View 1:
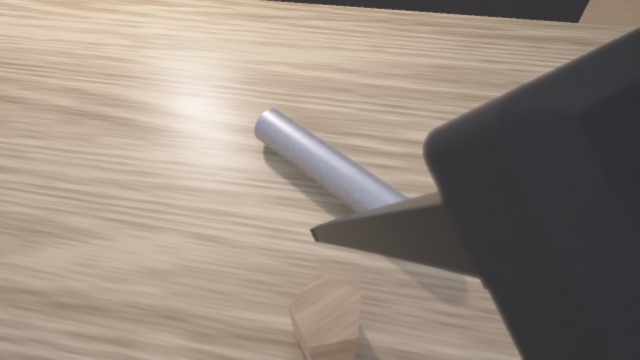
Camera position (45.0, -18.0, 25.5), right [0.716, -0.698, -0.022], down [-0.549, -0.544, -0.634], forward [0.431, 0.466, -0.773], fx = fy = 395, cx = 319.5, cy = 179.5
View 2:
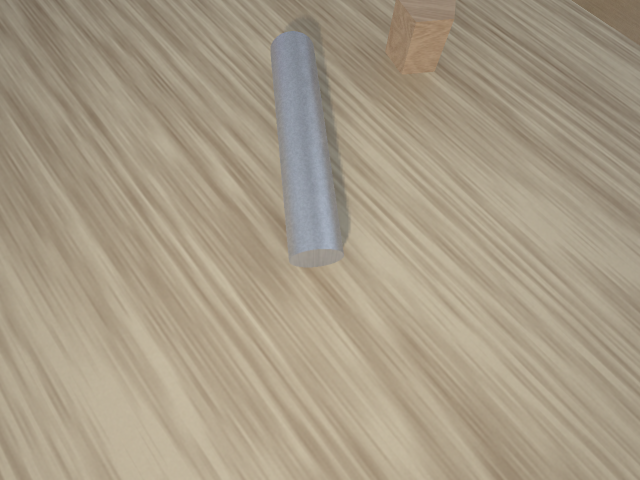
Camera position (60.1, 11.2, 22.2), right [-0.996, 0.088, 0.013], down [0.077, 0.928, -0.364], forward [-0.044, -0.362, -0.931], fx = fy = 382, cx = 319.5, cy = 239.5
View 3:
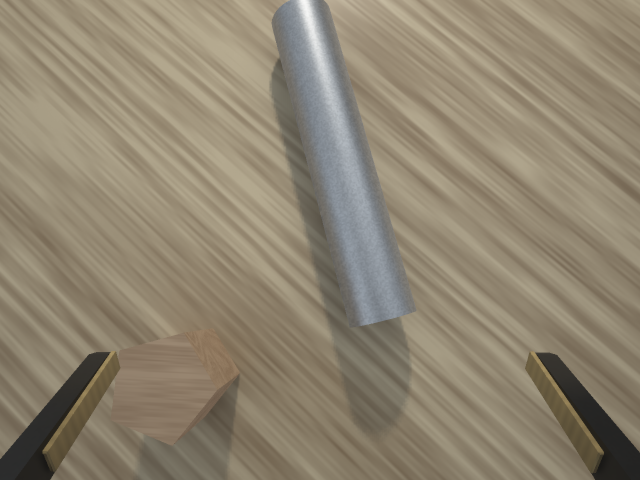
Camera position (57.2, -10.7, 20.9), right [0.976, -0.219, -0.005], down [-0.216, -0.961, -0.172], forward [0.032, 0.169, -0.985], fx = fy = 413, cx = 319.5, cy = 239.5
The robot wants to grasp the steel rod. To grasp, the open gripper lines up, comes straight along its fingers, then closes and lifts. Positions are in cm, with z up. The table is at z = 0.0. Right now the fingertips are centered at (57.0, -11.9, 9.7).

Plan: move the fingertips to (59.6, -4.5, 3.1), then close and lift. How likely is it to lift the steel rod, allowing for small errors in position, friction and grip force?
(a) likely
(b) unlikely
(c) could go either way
b

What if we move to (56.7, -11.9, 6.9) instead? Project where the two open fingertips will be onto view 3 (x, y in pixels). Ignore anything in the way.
(152, 351) and (477, 351)

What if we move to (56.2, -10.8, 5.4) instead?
(148, 321) and (440, 321)

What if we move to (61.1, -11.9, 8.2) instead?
(279, 322) and (636, 322)

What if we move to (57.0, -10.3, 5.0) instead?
(172, 303) and (453, 303)
